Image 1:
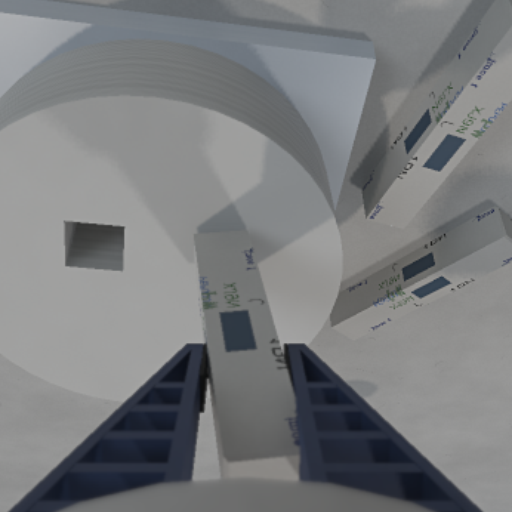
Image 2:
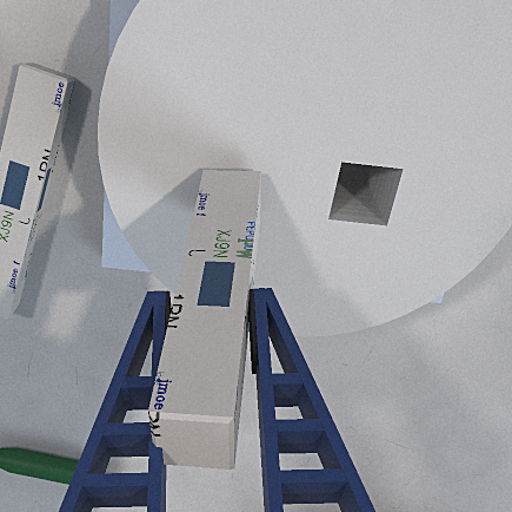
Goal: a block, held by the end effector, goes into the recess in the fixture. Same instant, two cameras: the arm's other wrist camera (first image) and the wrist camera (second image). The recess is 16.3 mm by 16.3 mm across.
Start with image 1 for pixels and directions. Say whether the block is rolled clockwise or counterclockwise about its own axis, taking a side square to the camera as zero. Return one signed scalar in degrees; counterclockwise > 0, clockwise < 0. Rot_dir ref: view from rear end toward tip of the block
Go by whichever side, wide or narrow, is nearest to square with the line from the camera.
-7.9
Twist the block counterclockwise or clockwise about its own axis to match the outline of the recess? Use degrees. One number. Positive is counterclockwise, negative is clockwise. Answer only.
-7.9
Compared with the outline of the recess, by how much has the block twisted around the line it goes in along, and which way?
Anticlockwise, 7.9°.
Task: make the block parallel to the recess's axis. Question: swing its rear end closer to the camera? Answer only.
No
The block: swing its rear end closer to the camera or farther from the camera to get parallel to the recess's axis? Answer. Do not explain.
Farther
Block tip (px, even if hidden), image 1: (221, 254)
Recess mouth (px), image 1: (94, 246)
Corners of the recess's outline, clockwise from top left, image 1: (63, 220), (124, 226), (123, 271), (65, 266)
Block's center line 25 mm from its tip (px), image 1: (231, 303)
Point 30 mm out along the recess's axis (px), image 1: (76, 323)
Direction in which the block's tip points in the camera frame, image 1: [-0.13, -0.49, 0.86]
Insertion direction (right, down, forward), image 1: [-0.03, -0.63, 0.77]
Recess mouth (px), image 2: (364, 194)
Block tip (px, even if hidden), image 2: (232, 193)
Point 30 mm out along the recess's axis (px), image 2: (387, 245)
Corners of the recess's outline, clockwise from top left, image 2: (341, 162), (403, 168), (387, 225), (328, 219)
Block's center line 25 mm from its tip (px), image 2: (223, 250)
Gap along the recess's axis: 1.9 mm
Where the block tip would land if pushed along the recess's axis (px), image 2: (232, 191)
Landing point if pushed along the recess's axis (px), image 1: (221, 249)
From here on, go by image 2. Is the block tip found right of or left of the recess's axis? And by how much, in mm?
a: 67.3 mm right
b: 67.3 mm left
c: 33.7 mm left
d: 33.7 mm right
c
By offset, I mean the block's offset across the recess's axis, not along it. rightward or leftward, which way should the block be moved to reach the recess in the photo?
rightward
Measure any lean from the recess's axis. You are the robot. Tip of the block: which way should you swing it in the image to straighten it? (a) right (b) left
b
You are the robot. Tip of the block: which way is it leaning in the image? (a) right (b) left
a
